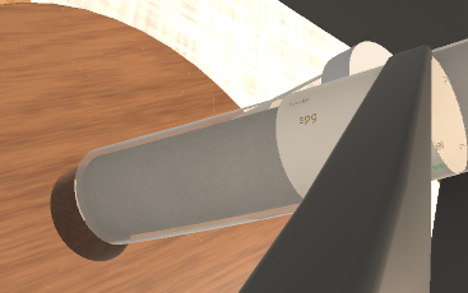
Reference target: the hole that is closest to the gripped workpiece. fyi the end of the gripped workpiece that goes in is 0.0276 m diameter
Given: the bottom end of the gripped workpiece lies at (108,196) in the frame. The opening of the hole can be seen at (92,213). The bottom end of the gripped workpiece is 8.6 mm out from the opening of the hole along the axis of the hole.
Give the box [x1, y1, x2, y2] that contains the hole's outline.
[50, 166, 132, 261]
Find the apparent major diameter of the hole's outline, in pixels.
99
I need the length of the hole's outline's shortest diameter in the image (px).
76
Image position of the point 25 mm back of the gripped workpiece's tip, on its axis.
(171,182)
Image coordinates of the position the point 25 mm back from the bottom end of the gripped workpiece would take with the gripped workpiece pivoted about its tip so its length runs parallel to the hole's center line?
(156,174)
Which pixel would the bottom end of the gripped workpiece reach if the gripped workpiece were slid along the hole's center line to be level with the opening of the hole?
(94,203)
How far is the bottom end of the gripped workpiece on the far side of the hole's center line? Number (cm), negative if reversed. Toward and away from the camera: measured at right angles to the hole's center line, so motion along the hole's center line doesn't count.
0.22
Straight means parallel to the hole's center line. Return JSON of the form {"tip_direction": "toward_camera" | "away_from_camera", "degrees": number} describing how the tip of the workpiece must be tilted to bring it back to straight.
{"tip_direction": "away_from_camera", "degrees": 9}
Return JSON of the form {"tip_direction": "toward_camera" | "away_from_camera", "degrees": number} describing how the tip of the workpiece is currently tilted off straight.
{"tip_direction": "toward_camera", "degrees": 9}
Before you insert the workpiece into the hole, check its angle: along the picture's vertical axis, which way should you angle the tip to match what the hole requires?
Down
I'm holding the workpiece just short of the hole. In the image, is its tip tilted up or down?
Up
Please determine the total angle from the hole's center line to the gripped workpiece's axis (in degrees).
12
